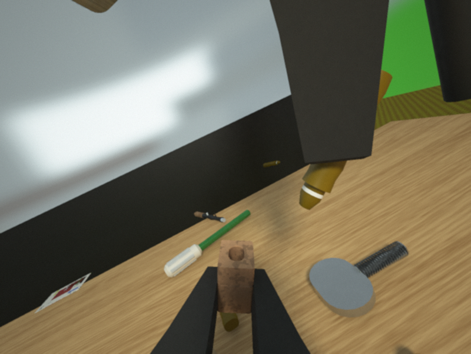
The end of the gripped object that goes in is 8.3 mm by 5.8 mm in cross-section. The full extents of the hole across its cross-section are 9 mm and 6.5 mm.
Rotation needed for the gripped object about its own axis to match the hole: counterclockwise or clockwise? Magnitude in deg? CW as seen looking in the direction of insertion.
5 deg counterclockwise
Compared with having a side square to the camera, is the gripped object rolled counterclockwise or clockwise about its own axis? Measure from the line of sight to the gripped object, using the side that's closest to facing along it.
counterclockwise
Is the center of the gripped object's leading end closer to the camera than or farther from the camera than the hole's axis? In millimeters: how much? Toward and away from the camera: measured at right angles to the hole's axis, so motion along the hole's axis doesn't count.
7.4 mm closer
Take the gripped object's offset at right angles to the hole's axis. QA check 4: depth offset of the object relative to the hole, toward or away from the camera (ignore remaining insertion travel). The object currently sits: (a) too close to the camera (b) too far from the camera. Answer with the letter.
a
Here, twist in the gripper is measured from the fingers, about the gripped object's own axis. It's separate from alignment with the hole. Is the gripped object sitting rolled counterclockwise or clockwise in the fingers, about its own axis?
counterclockwise
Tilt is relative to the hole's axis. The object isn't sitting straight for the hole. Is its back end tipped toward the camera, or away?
Away
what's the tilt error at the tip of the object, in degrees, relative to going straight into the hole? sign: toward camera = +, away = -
+10°
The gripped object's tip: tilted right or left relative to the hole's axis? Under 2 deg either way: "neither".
left
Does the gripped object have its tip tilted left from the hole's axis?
yes
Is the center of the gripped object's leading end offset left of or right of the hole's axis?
right
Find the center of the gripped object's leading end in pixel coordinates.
(304, 206)
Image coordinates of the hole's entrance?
(236, 253)
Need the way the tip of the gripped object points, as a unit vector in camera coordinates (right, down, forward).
[-0.39, 0.90, 0.21]
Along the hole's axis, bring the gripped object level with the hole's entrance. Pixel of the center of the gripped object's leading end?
(293, 275)
